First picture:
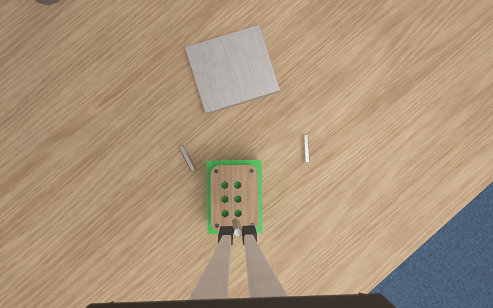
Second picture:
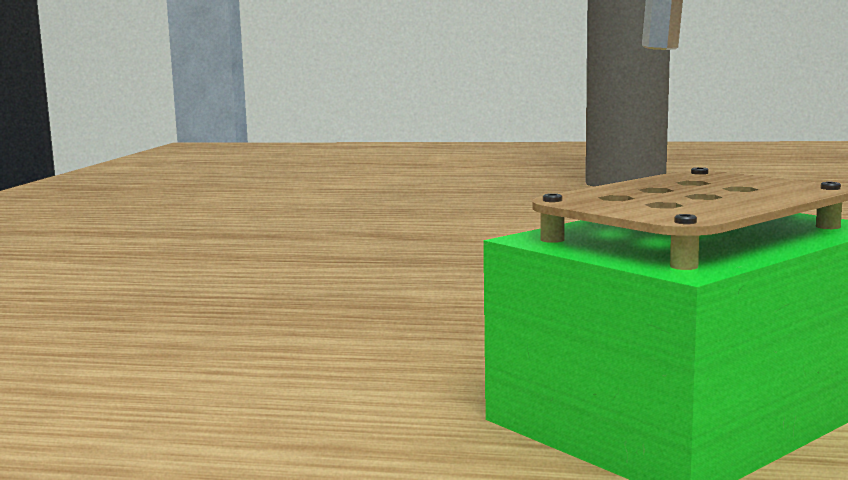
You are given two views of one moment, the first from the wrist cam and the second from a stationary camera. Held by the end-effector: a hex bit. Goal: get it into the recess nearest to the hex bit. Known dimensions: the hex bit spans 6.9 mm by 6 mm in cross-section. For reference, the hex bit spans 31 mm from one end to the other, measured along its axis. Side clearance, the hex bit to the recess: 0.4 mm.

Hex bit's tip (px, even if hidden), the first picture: [235, 222]
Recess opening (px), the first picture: [238, 213]
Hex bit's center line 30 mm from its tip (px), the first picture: [238, 232]
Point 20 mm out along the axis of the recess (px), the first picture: [237, 218]
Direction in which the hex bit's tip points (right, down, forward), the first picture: [-0.10, 0.03, 0.99]
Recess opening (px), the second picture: [663, 205]
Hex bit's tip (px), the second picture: [659, 48]
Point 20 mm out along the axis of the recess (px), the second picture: [666, 103]
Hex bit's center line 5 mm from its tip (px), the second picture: [662, 21]
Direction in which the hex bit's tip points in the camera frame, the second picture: [-0.03, 0.96, 0.28]
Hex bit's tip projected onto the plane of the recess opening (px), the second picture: [655, 205]
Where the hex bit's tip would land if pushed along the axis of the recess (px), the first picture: [236, 214]
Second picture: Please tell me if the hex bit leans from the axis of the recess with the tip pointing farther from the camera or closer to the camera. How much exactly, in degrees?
Farther, 3.2 degrees
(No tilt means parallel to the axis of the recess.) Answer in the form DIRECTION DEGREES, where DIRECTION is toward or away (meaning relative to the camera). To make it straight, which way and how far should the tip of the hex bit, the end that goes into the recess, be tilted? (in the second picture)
toward 3.2
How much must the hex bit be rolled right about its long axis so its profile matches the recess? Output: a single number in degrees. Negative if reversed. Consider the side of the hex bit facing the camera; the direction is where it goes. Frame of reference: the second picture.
0.0
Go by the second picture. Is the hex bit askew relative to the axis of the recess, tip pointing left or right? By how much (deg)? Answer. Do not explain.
Left, 3.9 degrees
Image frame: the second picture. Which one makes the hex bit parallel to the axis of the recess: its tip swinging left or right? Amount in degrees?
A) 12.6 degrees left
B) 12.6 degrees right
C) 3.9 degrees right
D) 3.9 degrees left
C
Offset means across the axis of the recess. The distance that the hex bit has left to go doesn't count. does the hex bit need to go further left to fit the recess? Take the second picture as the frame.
no
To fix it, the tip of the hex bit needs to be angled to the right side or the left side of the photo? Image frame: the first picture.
It needs to be angled to the right side.
